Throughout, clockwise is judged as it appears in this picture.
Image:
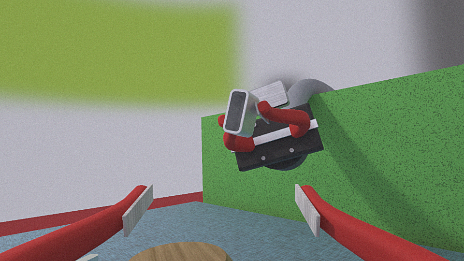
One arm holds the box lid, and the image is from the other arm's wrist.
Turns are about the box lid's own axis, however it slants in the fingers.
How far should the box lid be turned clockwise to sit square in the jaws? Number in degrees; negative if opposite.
-28
